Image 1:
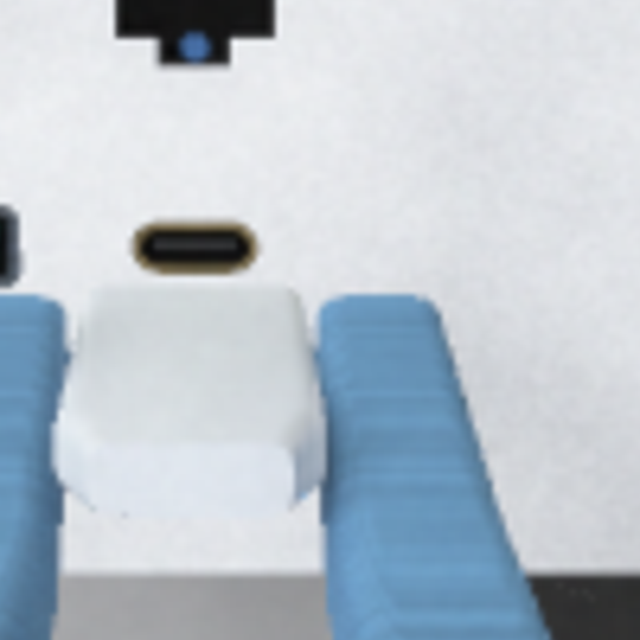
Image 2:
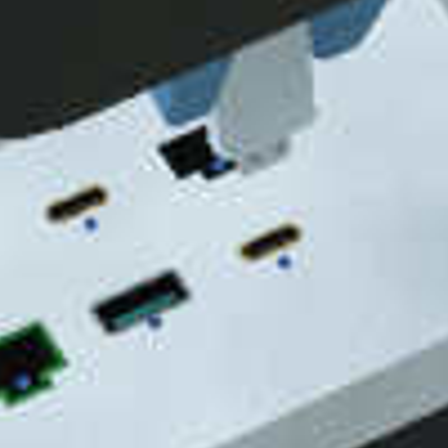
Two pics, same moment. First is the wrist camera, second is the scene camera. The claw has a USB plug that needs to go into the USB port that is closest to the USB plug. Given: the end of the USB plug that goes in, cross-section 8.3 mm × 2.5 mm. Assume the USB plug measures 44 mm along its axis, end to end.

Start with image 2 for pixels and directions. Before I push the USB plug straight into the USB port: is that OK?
Yes. It's lined up and straight, so slide it straight in.
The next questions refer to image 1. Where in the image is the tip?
(194,300)
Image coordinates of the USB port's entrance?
(194,247)
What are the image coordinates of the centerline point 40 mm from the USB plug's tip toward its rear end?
(190,461)
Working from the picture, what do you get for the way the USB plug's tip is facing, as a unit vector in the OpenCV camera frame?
[0.01, -0.28, 0.96]
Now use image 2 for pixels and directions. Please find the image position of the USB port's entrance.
(270,242)
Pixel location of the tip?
(264,161)
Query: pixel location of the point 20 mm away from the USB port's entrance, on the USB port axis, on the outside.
(264,157)
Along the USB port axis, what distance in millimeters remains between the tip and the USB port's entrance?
19 mm
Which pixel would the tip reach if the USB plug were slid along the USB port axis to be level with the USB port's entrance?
(270,242)
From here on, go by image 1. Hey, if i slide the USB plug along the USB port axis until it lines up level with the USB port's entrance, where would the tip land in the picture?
(194,247)
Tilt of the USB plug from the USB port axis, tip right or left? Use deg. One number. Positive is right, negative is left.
0
